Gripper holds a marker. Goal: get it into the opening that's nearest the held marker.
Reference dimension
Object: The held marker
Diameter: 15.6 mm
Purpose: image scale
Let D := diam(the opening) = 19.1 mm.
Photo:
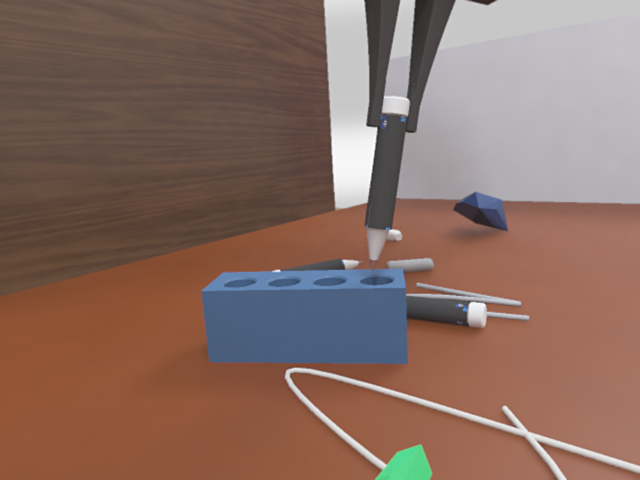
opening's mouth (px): [376, 279]
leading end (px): [372, 269]
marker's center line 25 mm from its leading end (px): [378, 226]
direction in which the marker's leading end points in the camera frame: [-0.12, 0.98, 0.13]
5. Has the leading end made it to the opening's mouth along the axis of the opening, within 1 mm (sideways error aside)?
no
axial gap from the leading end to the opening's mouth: 6.3 mm
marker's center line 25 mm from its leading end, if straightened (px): [370, 226]
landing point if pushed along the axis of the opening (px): [372, 280]
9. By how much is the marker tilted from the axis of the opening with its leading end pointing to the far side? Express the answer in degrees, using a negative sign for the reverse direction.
-4
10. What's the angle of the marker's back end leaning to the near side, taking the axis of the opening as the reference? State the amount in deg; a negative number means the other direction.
-4
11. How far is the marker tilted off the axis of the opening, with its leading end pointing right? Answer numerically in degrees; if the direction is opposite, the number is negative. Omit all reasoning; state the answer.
-10
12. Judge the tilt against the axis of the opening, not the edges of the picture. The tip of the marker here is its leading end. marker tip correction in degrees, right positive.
10
